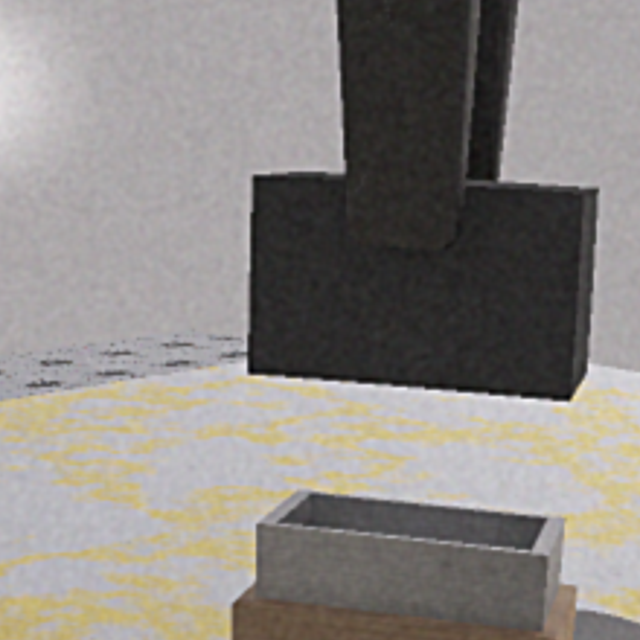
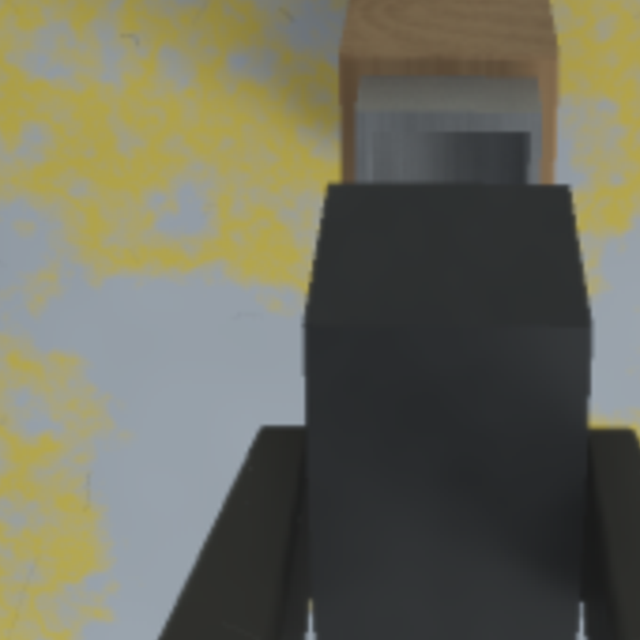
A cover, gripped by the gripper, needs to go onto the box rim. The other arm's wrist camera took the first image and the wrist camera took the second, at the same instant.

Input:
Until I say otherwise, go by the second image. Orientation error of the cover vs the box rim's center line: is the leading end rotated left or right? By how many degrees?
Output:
0°

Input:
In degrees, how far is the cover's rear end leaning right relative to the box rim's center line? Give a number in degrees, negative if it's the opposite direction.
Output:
0

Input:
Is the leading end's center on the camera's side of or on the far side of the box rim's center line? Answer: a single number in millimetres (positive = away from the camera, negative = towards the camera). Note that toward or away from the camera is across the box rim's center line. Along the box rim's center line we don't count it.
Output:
0.0

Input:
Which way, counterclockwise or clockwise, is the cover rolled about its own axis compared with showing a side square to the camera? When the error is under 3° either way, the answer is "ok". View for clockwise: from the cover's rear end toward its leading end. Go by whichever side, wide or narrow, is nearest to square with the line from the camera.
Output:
ok

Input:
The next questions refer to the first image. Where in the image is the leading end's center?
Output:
(423, 374)

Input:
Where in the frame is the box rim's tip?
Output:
(415, 520)

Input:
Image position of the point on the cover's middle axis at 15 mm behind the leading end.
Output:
(427, 288)

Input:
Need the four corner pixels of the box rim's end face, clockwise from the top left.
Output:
(256, 523), (298, 489), (565, 517), (548, 555)

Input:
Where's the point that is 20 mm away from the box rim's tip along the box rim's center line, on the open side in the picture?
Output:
(421, 410)

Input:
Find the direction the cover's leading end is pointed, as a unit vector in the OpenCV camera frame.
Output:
[-0.03, 0.95, 0.30]

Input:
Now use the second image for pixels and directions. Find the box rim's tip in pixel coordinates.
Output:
(447, 273)

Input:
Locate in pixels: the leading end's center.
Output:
(447, 373)

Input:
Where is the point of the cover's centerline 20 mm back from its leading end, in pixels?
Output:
(446, 466)

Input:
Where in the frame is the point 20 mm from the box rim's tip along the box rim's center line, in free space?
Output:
(447, 346)

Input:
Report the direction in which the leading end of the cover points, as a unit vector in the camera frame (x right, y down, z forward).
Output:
[0.02, -0.38, 0.92]

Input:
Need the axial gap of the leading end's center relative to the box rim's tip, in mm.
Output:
26.4

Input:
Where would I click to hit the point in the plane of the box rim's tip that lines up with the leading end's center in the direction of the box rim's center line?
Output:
(447, 273)

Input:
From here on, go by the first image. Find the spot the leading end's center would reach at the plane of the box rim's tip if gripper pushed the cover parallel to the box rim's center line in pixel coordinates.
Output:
(415, 520)
